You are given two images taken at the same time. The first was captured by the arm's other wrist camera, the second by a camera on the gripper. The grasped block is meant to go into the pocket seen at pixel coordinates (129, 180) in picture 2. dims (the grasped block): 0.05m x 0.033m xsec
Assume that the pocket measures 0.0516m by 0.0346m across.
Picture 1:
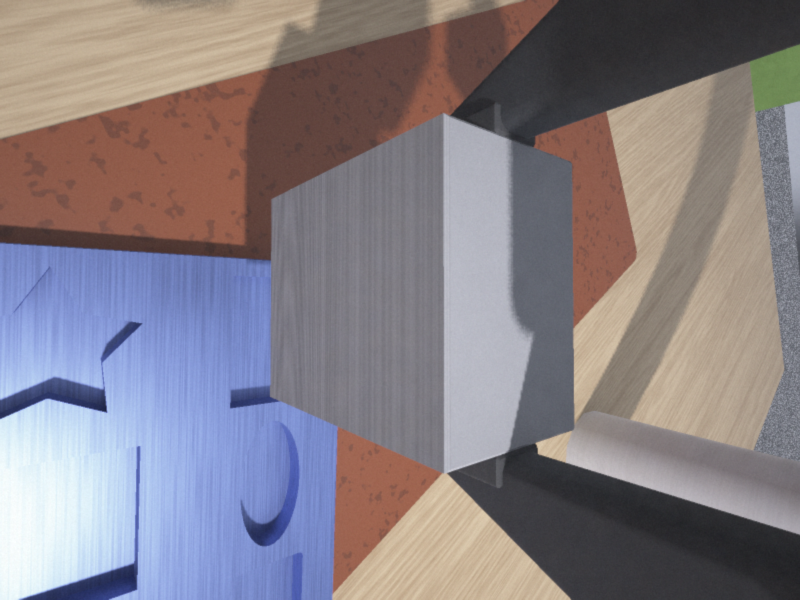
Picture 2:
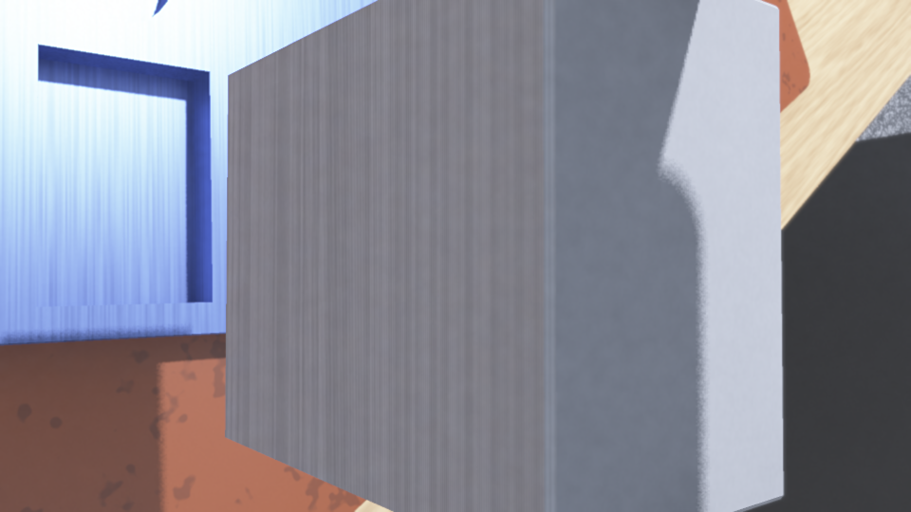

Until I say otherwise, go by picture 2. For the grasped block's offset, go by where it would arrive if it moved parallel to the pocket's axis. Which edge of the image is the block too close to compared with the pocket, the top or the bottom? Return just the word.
bottom
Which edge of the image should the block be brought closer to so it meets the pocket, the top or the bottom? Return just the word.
top
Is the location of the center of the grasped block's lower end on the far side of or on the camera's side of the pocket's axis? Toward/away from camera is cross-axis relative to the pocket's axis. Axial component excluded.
far side
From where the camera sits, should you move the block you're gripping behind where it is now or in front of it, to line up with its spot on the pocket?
In front
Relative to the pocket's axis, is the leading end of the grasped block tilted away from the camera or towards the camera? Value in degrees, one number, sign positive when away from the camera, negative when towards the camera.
+1
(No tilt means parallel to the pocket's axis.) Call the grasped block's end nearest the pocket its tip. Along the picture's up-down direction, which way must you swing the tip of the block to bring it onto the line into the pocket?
Downward
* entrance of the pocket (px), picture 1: (275, 340)
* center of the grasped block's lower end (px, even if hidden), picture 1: (327, 298)
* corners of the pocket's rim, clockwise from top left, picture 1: (233, 275), (315, 279), (311, 397), (230, 408)
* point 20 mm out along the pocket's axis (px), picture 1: (295, 346)
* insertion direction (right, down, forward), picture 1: [-0.61, -0.03, 0.79]
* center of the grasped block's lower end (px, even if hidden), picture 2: (330, 256)
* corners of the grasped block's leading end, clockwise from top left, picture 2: (230, 81), (416, 109), (416, 406), (227, 431)
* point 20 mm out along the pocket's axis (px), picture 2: (161, 165)
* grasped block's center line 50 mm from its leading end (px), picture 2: (570, 250)
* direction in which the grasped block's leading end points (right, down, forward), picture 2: [-0.62, 0.02, 0.79]
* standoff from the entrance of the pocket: 64.2 mm
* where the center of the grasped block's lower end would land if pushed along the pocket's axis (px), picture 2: (182, 275)
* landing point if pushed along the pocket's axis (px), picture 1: (250, 291)
